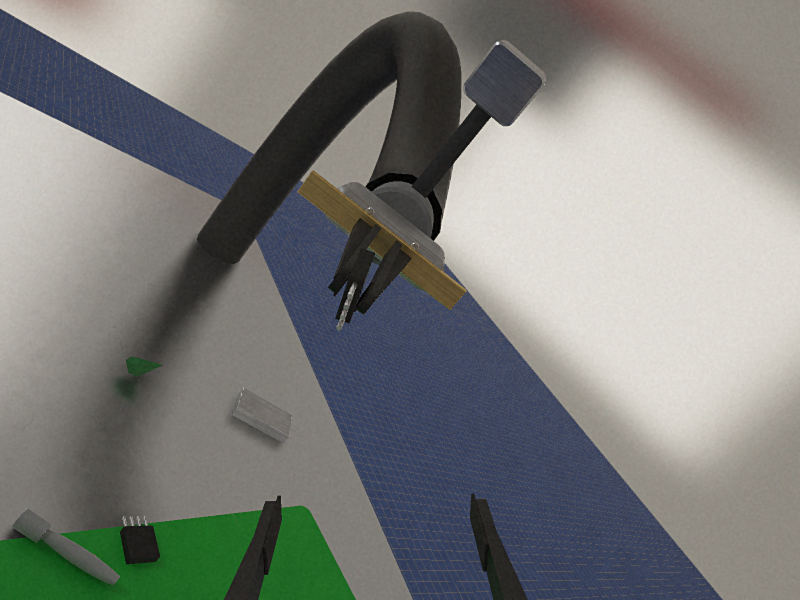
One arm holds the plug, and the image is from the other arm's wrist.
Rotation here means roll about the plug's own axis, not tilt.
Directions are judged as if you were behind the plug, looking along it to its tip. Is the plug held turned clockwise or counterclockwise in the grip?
Clockwise
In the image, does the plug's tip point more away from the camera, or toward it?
Toward
